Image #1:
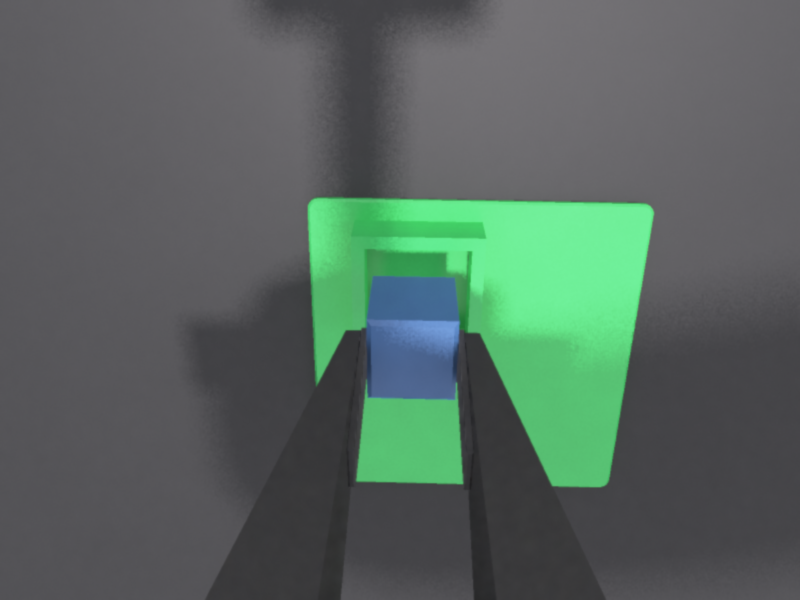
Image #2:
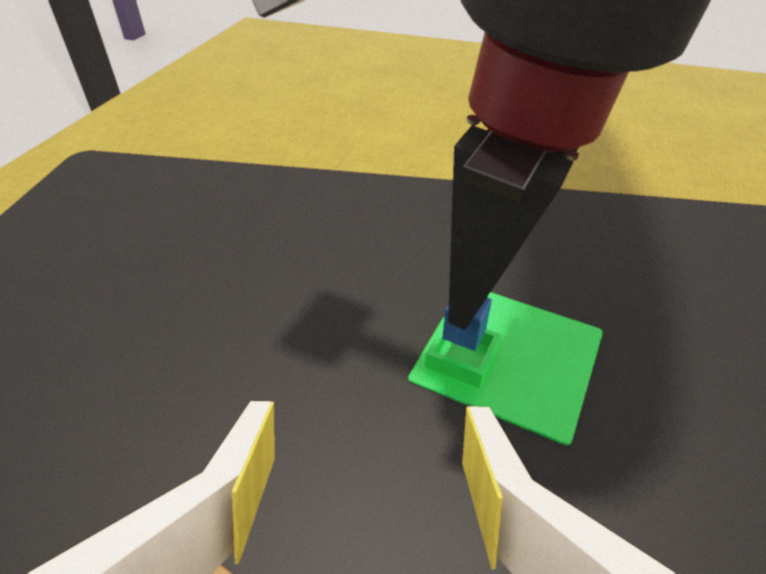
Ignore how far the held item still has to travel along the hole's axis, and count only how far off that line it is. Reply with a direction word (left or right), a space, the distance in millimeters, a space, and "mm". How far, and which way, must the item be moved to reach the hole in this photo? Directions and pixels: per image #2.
right 1 mm
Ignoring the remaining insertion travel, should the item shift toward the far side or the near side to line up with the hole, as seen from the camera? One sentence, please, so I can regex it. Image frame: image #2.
It should shift toward the far side.
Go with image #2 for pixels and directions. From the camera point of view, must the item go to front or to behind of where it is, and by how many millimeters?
To behind, 1 mm
